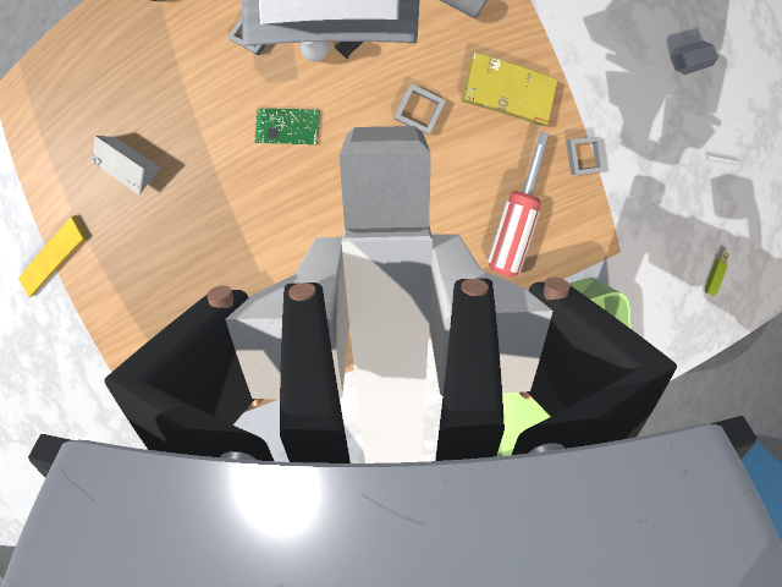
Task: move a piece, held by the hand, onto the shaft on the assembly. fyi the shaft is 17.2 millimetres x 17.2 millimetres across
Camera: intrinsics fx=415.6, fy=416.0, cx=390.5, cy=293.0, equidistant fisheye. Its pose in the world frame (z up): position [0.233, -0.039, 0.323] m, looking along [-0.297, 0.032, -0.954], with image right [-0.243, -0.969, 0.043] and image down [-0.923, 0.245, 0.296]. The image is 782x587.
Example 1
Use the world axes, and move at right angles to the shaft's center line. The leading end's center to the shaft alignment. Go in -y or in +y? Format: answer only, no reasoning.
-y

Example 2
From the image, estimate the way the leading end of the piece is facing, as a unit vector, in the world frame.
[-0.91, 0.26, -0.32]

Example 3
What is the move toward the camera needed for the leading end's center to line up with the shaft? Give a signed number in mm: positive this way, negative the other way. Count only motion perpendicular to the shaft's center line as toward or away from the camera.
1.8

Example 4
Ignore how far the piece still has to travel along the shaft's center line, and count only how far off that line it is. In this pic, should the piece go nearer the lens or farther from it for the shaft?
Nearer

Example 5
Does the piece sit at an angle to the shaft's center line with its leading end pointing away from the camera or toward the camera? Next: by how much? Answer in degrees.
1 degree away

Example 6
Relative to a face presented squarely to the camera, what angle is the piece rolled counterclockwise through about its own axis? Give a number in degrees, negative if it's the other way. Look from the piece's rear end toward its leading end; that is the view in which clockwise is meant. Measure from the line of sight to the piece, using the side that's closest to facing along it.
-6

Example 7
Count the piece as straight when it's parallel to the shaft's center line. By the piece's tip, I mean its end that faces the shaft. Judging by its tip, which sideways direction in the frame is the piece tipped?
Left

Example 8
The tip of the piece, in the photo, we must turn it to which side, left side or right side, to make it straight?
right

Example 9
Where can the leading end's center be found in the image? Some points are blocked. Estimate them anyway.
(336, 40)

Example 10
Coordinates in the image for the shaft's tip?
(384, 133)

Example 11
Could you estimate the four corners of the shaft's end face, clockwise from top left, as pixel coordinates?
(354, 127), (414, 126), (419, 140), (350, 142)

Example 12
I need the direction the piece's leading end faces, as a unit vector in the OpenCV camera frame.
[-0.04, 0.81, 0.58]

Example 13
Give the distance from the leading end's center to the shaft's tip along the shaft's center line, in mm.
19.7

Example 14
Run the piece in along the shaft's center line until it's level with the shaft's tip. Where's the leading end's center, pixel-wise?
(341, 133)
